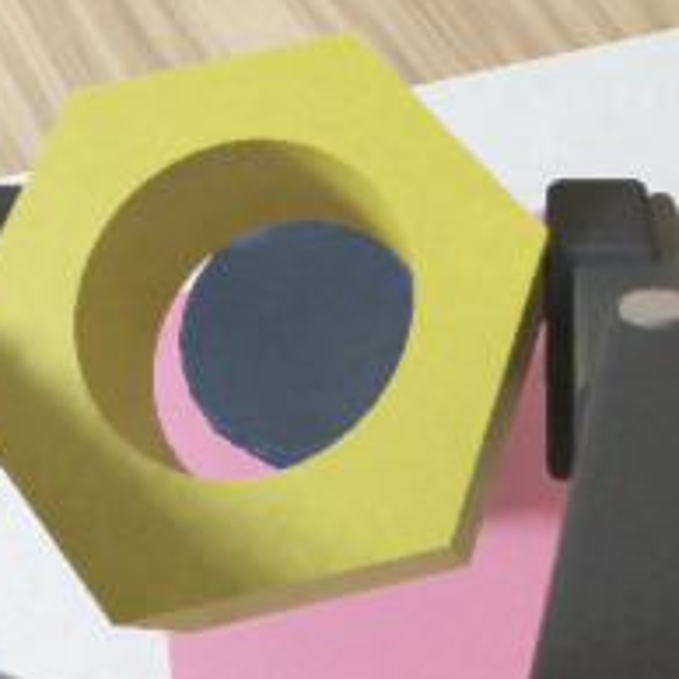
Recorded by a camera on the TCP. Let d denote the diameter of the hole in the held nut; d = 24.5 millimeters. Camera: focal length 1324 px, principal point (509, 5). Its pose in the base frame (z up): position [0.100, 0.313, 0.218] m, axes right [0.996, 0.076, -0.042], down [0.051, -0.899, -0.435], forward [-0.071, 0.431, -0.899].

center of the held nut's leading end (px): (296, 358)
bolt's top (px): (299, 325)
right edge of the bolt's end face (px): (415, 324)
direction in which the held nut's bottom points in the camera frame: [0.04, 0.45, 0.89]
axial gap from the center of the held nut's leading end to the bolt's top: 9.7 mm
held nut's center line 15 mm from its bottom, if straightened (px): (259, 319)
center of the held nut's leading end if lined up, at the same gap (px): (279, 301)
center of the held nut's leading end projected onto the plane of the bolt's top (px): (316, 379)

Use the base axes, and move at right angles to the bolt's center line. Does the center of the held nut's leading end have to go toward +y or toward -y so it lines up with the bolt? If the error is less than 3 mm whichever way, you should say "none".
+y

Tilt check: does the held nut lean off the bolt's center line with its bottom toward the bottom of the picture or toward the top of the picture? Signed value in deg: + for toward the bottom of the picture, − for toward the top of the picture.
1

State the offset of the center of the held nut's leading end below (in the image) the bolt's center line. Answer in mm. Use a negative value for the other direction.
4.9

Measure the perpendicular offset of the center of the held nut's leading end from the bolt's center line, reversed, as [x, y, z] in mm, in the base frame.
[-2.2, 4.7, 0.0]

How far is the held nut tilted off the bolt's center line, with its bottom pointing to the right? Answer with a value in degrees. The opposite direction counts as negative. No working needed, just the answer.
0

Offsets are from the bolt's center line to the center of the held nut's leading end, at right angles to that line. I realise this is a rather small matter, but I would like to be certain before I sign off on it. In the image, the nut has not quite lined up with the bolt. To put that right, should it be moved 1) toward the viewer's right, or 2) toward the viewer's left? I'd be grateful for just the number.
2

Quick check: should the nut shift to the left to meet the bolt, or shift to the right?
It should shift to the left.

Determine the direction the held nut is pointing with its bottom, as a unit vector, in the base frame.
[0.00, -0.01, -1.00]
